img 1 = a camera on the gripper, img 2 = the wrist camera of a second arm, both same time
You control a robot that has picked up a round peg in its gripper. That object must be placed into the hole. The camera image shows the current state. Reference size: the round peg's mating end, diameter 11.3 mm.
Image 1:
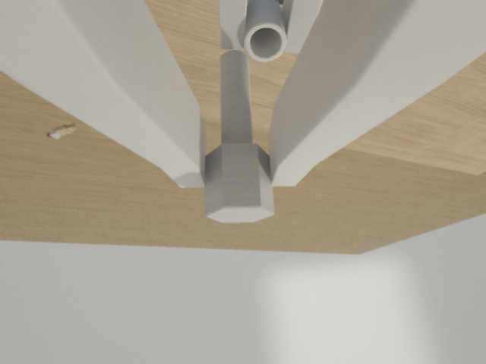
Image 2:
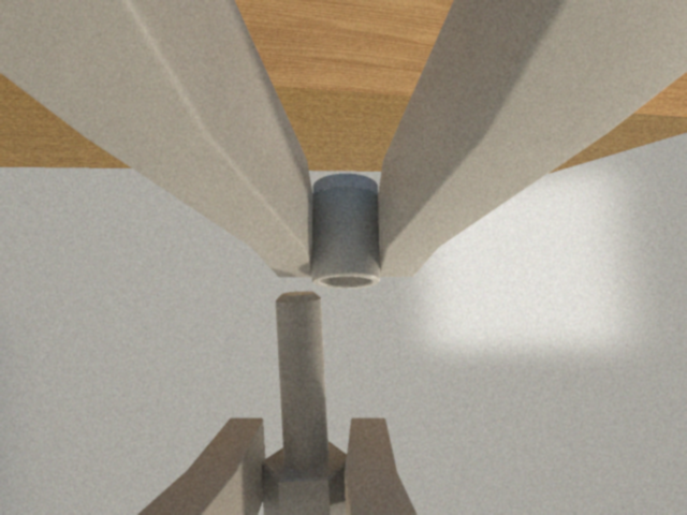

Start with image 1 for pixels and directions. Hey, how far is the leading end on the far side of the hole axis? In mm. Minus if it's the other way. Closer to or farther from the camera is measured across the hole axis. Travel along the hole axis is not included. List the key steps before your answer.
Image 1: leading end at (233, 57), hole at (265, 43)
Image 2: leading end at (298, 293), hole at (345, 282)
Let g be the gap along the axis, d the offset away from image 1's camera, and s the offset to the right in image 1
s ≈ -12.5 mm
In image 1 it looks 3.2 mm out along the axis: 0.51 g + 0.86 d + 0.08 s = 3.2
In image 2 it looks 2.6 mm out along the axis: 0.98 g + 0.21 d - 0.03 s = 2.6
Solving: g = 1.4 mm, d = 4.1 mm
Answer: +4.1
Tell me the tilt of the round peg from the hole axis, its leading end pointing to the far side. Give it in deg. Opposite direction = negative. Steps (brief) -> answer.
Leading end at (233, 57)
50 mm back along its center line: (238, 177)
If it were straight, that would be at (234, 152)
The difference has a component of 31.6 px to the far side
At about 2.04 px/mm, that's 31.6 / 2.04 = 15.5 mm
Its back end leans asin(15.5 / 50) = 18° that way, so its leading end points to the near side
Answer: -18
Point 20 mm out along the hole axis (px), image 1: (269, 74)
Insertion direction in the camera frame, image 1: [-0.02, -0.79, 0.61]
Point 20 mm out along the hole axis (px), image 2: (346, 369)
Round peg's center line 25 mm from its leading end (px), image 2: (303, 393)
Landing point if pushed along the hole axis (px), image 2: (298, 287)
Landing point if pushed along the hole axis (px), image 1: (233, 55)
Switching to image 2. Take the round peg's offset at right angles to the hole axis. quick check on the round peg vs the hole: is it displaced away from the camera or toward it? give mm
away from the camera, 6.3 mm
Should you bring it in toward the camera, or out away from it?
In toward the camera
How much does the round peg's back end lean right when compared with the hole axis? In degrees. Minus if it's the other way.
+3
